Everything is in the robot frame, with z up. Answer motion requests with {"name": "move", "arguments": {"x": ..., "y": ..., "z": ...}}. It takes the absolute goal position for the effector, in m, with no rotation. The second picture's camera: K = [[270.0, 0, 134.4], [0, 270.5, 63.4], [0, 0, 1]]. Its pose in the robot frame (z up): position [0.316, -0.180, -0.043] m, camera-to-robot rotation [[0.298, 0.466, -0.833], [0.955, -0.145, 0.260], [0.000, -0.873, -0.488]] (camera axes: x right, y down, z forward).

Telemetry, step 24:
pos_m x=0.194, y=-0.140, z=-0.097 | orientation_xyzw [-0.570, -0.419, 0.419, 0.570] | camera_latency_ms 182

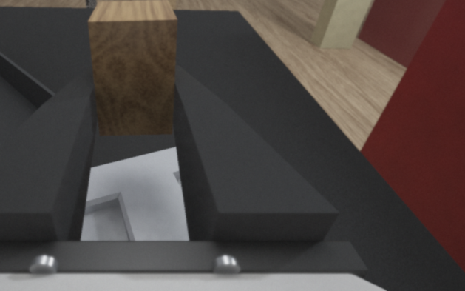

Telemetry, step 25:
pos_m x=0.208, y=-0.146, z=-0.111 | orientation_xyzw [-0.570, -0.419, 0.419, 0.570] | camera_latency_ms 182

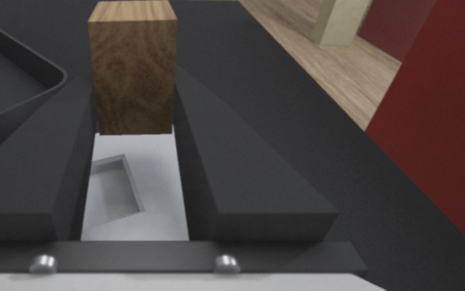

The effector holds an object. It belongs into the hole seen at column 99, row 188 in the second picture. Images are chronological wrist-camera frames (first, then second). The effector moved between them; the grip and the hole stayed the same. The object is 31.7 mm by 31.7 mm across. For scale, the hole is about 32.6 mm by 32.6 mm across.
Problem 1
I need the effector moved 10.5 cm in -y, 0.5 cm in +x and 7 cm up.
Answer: {"name": "move", "arguments": {"x": 0.213, "y": -0.251, "z": -0.041}}
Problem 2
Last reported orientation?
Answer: [-0.570, -0.419, 0.419, 0.570]
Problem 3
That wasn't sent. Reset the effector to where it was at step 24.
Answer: {"name": "move", "arguments": {"x": 0.194, "y": -0.140, "z": -0.097}}
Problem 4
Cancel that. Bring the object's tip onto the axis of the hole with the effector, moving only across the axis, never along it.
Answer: {"name": "move", "arguments": {"x": 0.216, "y": -0.168, "z": -0.111}}
